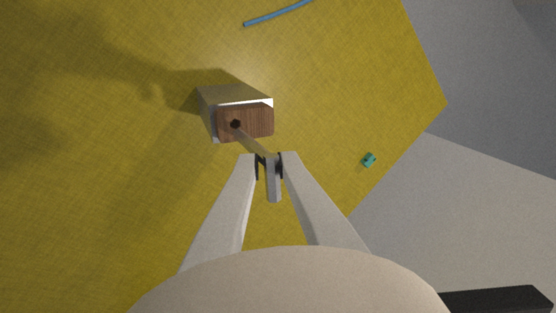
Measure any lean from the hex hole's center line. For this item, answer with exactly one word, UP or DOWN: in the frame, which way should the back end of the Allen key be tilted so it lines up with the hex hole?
DOWN
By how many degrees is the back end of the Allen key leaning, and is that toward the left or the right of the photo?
1.8°, toward the right.
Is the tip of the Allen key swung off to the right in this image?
No.
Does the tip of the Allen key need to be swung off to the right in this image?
Yes.
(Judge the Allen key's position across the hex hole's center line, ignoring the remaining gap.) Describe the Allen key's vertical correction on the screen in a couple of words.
Move it up
